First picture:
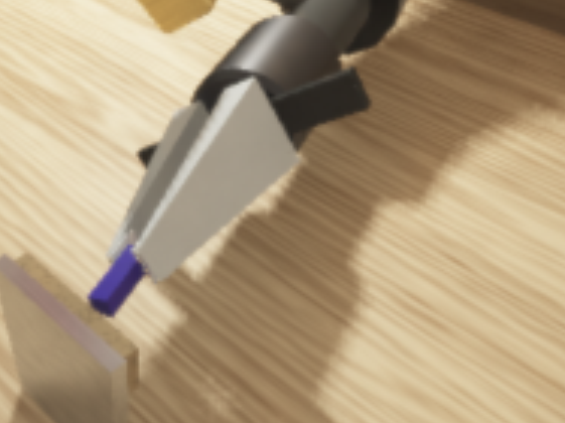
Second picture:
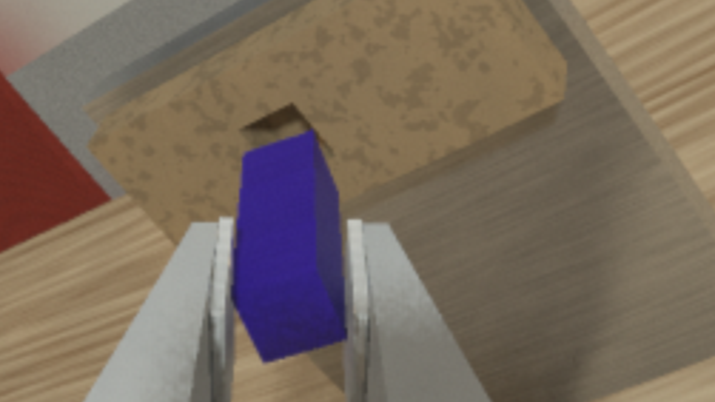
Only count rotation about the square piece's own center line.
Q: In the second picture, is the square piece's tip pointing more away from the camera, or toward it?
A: Away
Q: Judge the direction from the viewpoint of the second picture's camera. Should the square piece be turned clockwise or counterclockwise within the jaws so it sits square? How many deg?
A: 21° clockwise
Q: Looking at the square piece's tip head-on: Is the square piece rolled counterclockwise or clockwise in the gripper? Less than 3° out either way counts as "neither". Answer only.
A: Clockwise
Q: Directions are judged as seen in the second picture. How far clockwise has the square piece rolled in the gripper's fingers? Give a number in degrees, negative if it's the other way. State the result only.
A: -21
